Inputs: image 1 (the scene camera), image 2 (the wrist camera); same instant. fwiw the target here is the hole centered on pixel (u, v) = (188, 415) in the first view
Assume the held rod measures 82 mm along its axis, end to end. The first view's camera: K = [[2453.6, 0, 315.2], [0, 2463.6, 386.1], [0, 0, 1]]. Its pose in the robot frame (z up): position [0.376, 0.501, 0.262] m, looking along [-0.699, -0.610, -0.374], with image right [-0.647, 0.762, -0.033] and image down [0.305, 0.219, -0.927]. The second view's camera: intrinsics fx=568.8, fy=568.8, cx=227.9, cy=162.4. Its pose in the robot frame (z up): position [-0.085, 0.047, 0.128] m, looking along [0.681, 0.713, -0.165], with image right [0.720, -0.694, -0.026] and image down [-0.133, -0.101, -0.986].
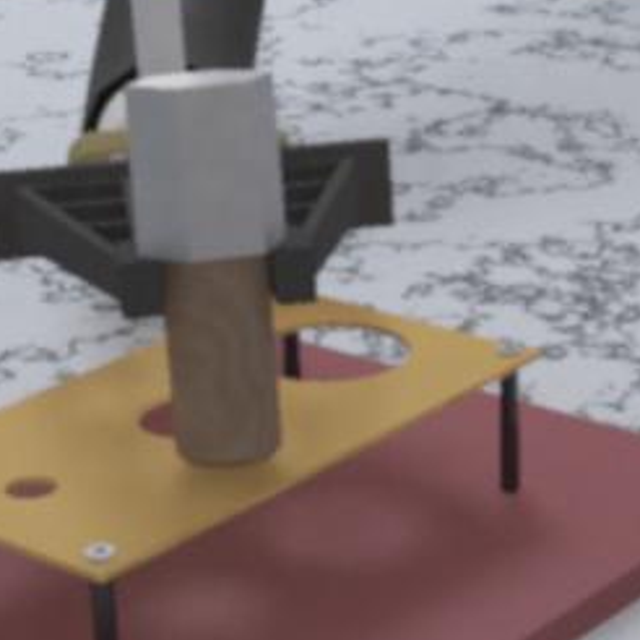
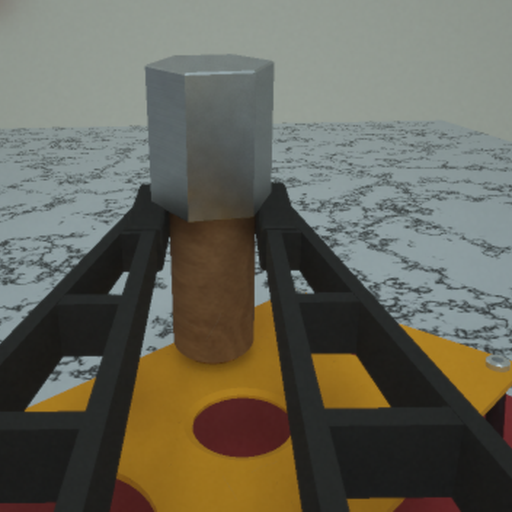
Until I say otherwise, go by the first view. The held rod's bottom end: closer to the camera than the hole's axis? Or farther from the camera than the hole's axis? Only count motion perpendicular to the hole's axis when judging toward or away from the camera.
closer

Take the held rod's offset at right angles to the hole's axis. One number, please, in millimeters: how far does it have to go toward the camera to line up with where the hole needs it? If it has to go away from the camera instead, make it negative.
-32.5 mm

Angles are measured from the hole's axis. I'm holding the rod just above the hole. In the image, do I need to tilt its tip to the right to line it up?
No

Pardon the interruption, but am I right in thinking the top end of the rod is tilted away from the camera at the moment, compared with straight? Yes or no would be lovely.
Yes

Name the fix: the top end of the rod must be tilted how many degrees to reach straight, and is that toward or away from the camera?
9.2 degrees toward the camera

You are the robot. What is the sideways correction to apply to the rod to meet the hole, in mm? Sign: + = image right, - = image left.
-8.7 mm

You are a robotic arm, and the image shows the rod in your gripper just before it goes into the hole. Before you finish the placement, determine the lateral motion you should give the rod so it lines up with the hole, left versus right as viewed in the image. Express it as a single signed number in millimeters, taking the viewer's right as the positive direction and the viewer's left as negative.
-8.7 mm
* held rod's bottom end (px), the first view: [230, 456]
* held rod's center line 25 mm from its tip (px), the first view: [220, 343]
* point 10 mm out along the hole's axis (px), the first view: [186, 374]
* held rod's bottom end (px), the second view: [213, 342]
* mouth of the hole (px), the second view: [242, 420]
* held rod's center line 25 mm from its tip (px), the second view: [213, 266]
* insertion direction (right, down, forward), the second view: [0.03, 0.99, 0.17]
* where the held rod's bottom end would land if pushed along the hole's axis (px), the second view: [214, 352]
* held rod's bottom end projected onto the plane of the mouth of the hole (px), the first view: [230, 470]
